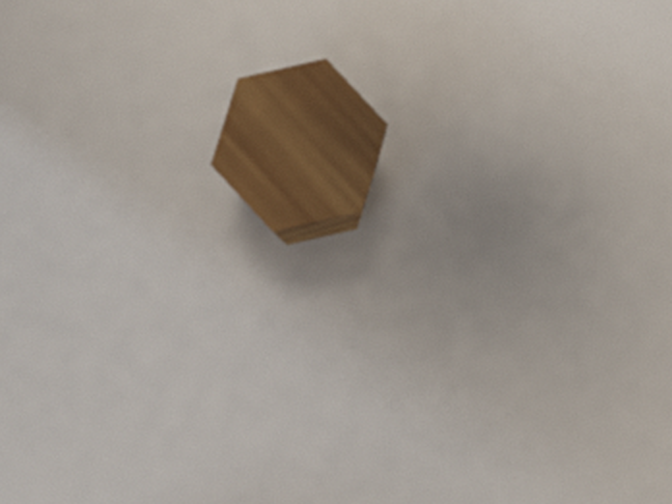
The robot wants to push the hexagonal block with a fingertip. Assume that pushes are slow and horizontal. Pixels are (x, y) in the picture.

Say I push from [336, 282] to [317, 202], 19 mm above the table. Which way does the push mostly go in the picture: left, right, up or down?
up

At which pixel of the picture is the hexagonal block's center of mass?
[304, 162]

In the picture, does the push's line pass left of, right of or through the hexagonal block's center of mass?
Through it

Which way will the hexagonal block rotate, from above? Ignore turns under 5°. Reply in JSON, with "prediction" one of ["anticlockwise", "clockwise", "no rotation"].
{"prediction": "no rotation"}
